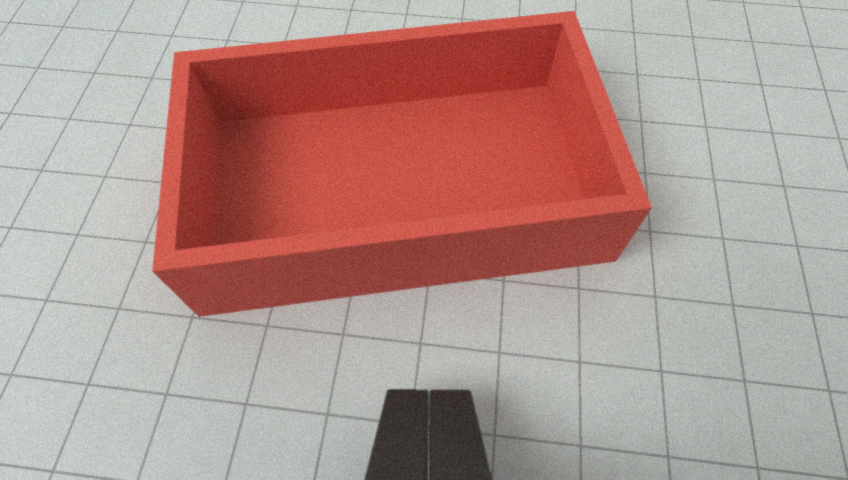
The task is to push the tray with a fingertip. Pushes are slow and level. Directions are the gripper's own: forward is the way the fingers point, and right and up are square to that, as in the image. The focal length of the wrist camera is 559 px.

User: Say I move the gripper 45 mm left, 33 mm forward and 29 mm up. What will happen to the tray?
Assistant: It slides, and turns clockwise by about 20° (seen from above).

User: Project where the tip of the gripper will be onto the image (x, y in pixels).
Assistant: (239, 221)
